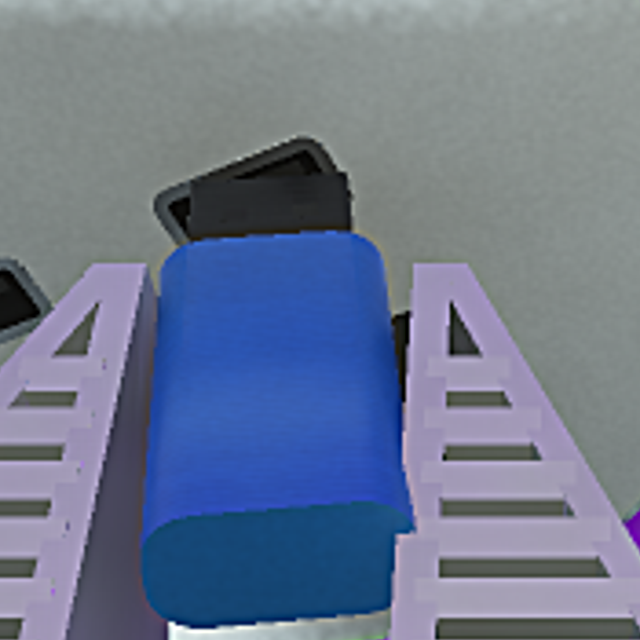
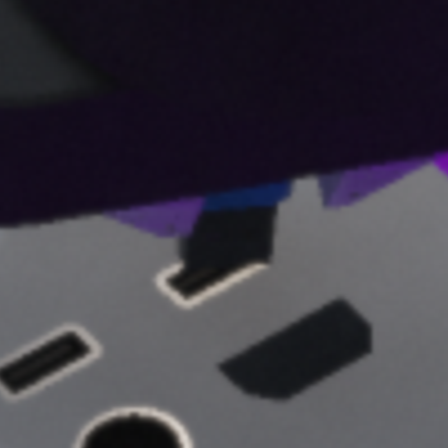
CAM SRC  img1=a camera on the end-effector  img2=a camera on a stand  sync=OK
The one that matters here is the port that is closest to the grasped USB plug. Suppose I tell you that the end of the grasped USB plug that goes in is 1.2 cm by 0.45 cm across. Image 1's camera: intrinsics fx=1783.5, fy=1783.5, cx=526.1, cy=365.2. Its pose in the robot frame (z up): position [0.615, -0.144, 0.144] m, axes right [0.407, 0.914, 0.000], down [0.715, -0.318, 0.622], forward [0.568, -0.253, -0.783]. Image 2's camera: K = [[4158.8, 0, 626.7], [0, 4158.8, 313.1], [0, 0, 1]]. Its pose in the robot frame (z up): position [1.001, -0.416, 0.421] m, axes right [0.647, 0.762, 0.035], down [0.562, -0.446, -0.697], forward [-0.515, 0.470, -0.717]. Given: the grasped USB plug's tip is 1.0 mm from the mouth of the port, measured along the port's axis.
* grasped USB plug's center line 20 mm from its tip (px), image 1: (275, 345)
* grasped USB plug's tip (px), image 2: (223, 258)
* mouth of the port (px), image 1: (252, 202)
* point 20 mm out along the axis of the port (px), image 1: (217, 360)

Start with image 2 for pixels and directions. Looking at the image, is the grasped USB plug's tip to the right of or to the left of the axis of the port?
right
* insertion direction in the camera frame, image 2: [-0.03, 0.70, 0.72]
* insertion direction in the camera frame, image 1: [0.00, -0.62, 0.78]

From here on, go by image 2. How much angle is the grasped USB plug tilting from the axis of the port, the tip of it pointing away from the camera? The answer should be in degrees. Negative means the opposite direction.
-5

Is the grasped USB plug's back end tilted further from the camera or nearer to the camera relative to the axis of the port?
further
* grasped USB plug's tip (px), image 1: (271, 201)
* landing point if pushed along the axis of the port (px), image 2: (224, 263)

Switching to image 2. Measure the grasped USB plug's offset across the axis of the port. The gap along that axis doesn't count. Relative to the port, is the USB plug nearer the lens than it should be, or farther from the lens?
Farther

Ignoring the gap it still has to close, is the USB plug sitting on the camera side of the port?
No
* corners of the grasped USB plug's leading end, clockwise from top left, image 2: (176, 250), (264, 243), (271, 265), (183, 272)
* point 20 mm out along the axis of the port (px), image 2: (207, 160)
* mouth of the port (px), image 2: (212, 269)

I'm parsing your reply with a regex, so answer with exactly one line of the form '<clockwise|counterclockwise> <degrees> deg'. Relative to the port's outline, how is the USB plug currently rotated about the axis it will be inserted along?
clockwise 24 deg

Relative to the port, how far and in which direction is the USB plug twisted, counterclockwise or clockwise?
It's twisted 24° clockwise.
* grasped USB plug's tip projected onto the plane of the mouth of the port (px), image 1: (273, 194)
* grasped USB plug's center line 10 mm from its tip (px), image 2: (230, 200)
